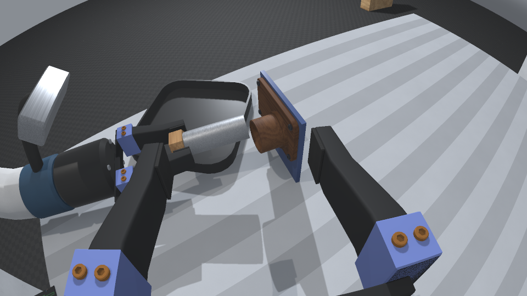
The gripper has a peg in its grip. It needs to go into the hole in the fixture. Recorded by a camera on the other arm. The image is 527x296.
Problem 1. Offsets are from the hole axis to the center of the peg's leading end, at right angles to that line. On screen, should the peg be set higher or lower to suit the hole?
lower
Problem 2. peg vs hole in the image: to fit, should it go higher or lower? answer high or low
low
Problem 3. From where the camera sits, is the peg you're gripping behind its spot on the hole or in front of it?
Behind
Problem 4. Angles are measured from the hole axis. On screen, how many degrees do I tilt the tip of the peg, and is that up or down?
2°, up
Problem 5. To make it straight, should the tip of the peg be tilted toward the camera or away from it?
The tip should be tilted 12° away from the camera.
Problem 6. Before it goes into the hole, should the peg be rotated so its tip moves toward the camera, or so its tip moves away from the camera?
It should be rotated so its tip moves away from the camera.
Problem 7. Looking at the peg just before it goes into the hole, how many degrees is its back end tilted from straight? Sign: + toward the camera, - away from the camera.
-12°
